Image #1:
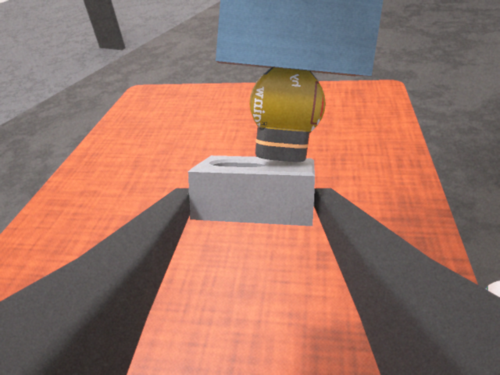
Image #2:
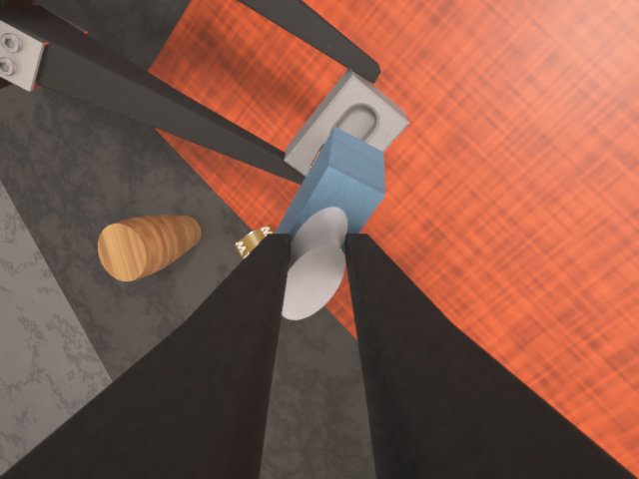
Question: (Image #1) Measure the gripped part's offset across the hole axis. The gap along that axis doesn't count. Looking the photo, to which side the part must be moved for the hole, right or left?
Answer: Left

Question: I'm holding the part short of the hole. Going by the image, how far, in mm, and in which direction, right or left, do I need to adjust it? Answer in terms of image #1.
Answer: 13.2 mm, left

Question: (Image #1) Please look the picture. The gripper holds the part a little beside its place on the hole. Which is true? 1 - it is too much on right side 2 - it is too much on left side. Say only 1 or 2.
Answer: 1

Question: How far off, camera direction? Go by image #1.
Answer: 2.0 mm too close to the camera.

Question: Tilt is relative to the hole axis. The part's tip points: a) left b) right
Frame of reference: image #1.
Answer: a

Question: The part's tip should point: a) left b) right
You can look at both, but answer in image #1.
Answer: b
